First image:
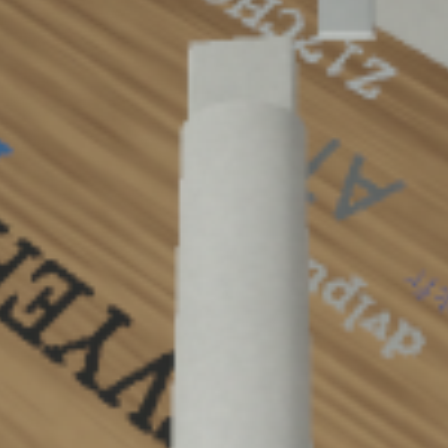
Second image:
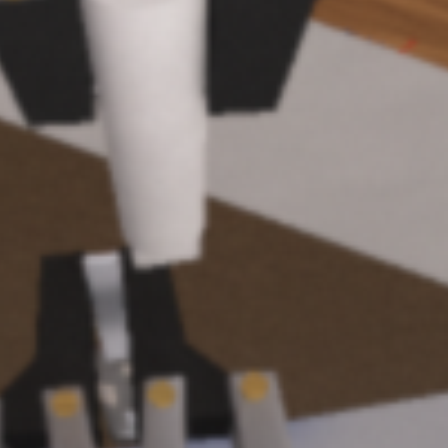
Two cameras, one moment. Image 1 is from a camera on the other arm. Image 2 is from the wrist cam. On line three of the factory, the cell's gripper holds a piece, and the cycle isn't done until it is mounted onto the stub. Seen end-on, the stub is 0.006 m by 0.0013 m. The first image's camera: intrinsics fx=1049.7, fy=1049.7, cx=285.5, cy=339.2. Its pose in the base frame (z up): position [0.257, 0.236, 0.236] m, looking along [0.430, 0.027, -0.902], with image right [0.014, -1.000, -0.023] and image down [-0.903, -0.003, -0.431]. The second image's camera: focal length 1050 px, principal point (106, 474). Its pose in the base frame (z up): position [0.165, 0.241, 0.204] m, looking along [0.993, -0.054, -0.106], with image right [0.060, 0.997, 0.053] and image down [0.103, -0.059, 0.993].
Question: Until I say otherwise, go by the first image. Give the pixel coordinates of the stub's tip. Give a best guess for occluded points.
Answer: (345, 38)
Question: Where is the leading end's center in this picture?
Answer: (244, 55)
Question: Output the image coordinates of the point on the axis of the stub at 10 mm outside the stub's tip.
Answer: (346, 120)
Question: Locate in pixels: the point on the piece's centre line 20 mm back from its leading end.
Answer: (243, 222)
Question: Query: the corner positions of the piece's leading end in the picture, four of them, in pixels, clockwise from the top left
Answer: (188, 40), (292, 32), (298, 69), (199, 76)
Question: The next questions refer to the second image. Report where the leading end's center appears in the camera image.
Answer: (164, 245)
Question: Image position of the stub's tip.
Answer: (100, 257)
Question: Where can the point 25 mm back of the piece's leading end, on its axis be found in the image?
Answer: (159, 180)
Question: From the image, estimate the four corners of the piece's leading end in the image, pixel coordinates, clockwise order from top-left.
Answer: (129, 233), (194, 223), (200, 258), (134, 268)
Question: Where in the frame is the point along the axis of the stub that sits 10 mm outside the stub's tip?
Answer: (96, 232)
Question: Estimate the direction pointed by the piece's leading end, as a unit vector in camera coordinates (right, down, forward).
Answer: [0.09, 0.15, 0.99]
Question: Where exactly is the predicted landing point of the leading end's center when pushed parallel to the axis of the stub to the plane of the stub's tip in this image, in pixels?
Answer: (164, 250)
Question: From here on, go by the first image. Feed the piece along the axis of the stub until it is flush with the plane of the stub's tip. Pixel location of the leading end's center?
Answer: (244, 41)
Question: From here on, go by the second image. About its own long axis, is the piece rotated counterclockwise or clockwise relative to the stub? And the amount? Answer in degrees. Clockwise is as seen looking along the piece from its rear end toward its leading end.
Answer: 3 degrees counterclockwise
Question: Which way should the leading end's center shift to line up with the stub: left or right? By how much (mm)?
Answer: 10.6 mm left
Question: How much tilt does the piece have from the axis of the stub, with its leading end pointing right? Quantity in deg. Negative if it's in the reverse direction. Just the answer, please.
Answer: 1
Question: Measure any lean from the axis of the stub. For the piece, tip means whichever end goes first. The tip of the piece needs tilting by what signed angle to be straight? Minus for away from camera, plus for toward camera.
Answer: +2°
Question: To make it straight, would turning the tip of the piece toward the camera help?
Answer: Yes
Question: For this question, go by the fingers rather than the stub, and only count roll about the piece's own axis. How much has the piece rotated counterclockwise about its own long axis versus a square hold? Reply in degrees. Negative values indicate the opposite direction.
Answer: 6
